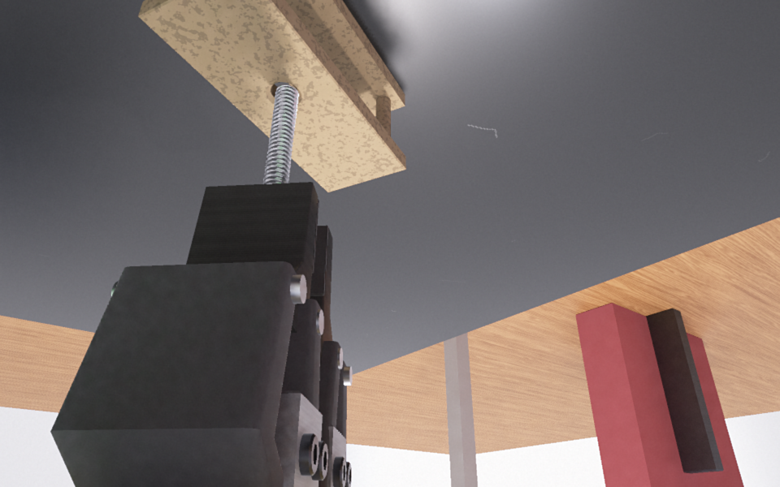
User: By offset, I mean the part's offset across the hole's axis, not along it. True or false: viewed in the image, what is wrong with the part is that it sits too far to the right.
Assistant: True
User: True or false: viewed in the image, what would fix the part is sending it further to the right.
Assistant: False
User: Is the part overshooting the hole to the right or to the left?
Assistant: right
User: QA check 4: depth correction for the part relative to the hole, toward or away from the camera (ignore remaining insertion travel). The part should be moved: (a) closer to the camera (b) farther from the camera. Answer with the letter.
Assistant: b
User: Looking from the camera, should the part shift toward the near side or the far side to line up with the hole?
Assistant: Far side
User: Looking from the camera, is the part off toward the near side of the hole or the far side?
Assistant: Near side
